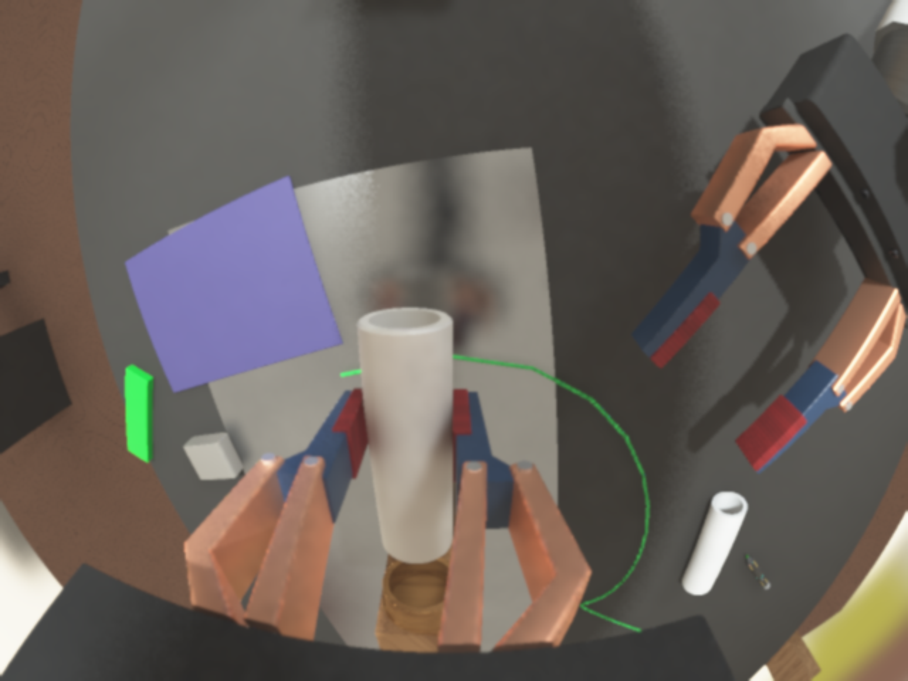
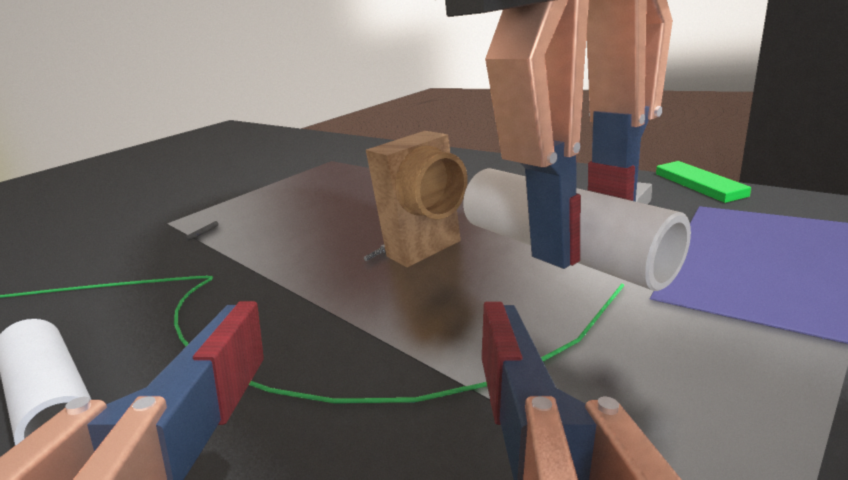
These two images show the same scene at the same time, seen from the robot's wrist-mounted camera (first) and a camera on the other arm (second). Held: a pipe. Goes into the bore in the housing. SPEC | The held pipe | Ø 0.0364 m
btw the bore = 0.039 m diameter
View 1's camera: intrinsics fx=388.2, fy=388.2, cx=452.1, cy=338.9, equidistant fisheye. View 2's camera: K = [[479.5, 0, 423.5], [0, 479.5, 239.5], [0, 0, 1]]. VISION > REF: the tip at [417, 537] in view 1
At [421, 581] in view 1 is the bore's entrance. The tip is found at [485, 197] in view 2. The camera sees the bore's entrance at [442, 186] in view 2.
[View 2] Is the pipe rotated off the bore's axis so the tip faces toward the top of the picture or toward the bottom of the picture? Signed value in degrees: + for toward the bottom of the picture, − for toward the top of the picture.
0

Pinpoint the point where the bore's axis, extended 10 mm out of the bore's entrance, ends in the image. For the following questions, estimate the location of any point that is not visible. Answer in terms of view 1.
[420, 571]

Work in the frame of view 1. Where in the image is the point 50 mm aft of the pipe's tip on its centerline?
[411, 461]

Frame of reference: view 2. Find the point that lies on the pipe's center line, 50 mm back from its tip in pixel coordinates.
[550, 217]

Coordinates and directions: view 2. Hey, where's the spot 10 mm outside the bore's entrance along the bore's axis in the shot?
[452, 189]

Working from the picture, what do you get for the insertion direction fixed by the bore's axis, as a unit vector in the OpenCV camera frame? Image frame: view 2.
[-0.60, -0.27, 0.75]

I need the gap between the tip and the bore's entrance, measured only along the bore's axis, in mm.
42 mm

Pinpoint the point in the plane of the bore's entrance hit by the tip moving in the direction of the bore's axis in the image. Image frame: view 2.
[442, 185]

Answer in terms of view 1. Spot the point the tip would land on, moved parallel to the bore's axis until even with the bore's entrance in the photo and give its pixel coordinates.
[421, 582]
